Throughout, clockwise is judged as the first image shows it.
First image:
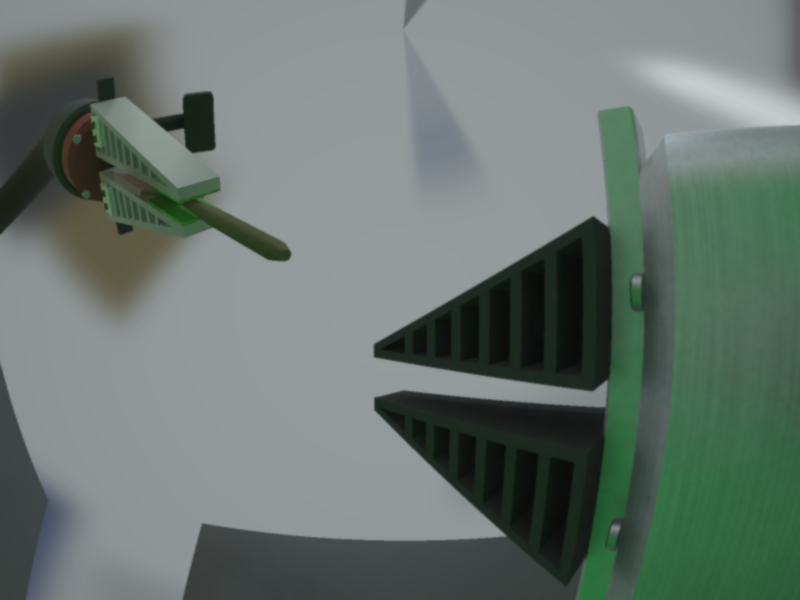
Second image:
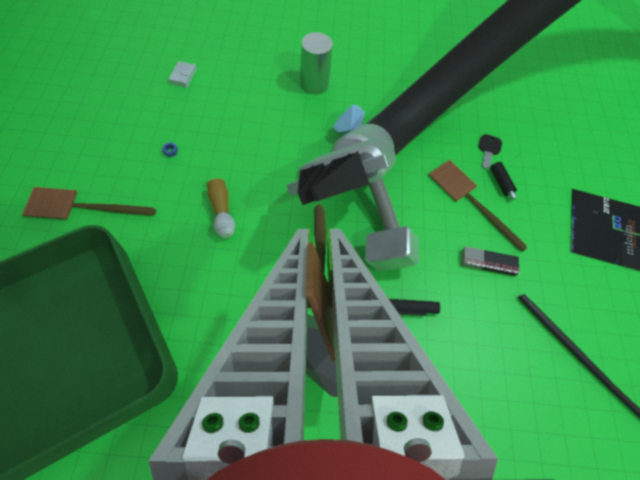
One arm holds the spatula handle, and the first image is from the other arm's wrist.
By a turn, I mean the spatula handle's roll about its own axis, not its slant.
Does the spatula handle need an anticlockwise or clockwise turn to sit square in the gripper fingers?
anticlockwise
